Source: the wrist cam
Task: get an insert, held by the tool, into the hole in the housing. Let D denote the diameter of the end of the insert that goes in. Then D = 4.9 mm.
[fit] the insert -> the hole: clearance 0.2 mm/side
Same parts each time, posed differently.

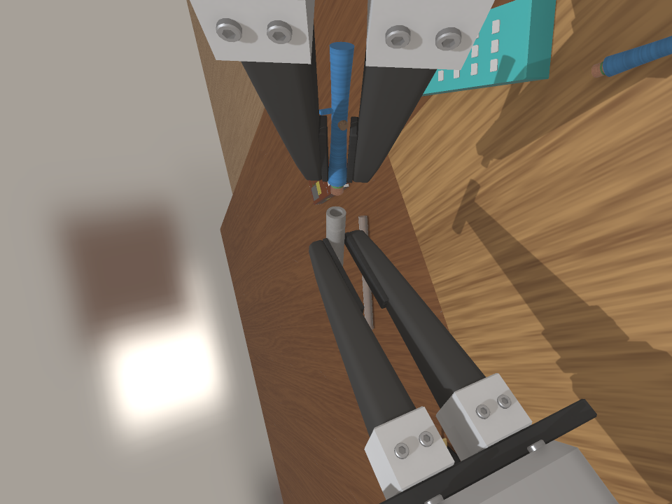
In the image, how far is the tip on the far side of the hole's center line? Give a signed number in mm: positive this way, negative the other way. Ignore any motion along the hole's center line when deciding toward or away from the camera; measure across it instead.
-1.5

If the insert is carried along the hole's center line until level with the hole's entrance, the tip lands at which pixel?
(336,214)

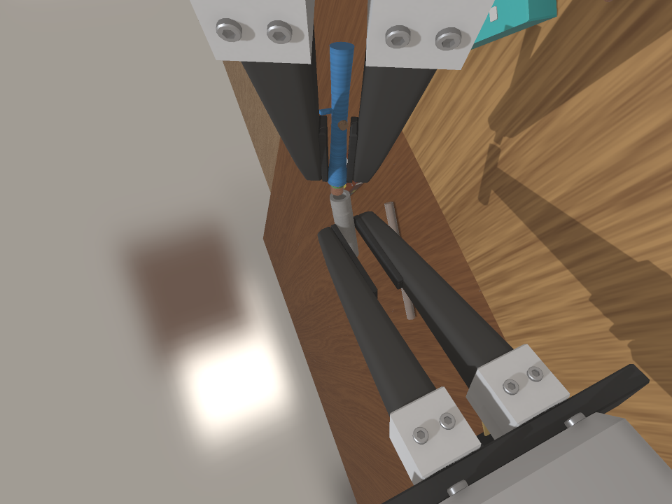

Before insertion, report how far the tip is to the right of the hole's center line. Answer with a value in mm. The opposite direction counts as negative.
-0.8

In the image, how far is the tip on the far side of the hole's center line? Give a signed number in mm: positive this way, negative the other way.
-1.1

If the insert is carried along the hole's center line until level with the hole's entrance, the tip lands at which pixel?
(337,197)

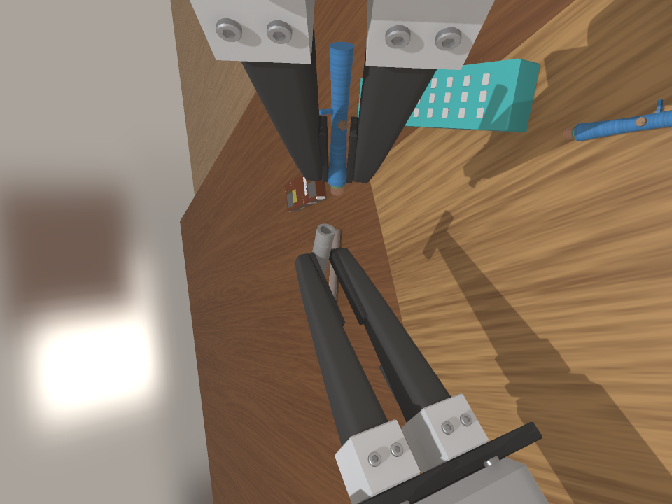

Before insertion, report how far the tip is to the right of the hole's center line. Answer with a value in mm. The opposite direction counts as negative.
+0.9

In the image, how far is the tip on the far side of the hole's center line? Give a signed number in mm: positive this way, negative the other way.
-3.8

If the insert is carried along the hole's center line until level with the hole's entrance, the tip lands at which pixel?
(327,235)

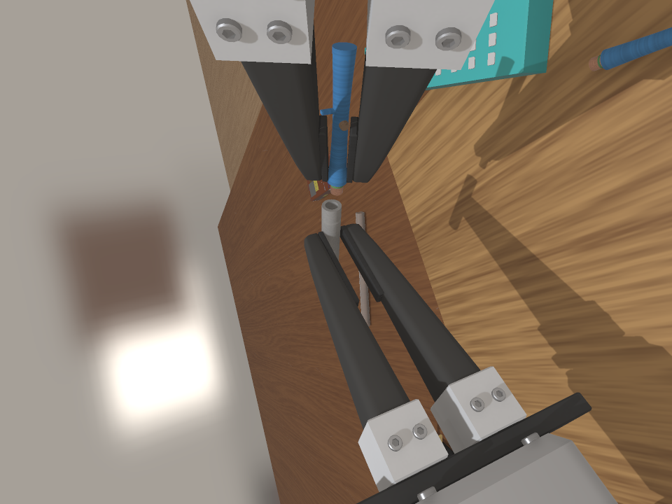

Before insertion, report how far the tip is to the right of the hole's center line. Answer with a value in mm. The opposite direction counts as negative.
+1.7

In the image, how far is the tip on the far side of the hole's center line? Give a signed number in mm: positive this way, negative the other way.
-2.6

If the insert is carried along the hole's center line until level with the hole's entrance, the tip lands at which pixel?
(335,209)

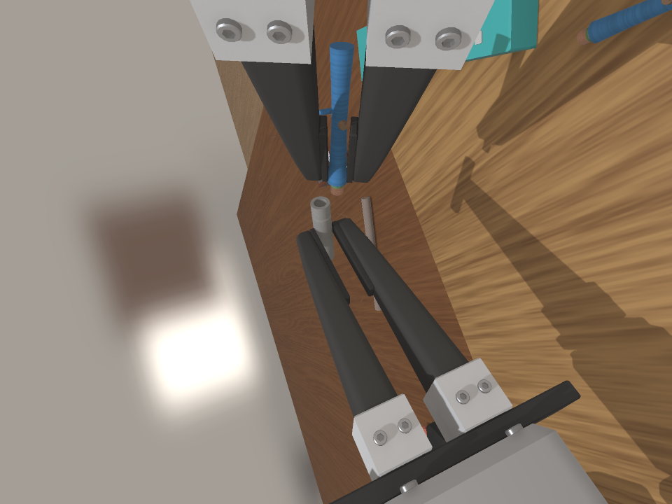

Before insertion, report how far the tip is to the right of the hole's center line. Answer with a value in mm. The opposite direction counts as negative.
+7.1

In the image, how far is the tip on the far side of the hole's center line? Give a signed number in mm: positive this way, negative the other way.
-4.4

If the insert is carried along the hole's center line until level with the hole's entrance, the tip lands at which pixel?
(338,208)

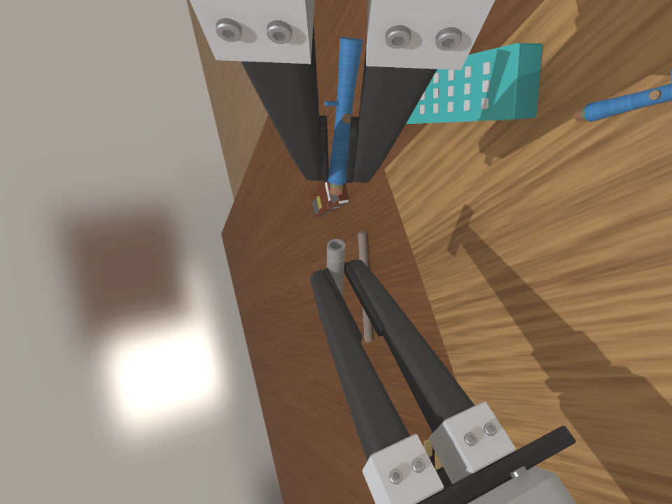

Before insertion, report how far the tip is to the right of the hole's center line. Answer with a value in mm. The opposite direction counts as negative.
-1.0

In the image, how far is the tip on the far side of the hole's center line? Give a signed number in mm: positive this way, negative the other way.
-1.0

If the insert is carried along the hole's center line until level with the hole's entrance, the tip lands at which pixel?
(333,246)

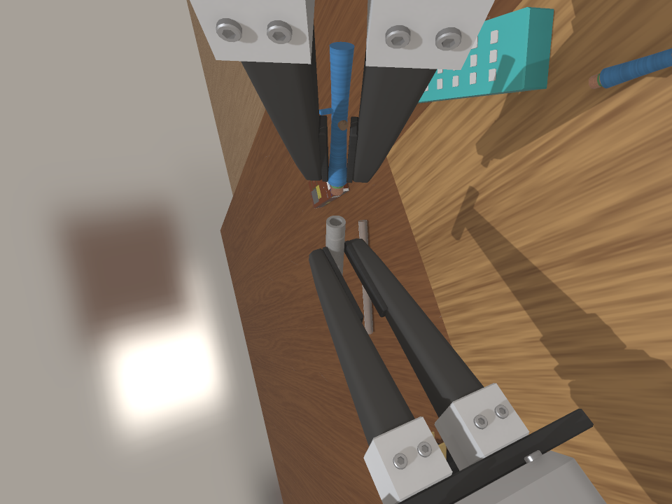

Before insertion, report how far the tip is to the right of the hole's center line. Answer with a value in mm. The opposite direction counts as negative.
0.0

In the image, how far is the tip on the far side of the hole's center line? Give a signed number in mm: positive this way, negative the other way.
0.0

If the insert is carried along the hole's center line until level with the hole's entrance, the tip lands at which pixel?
(335,221)
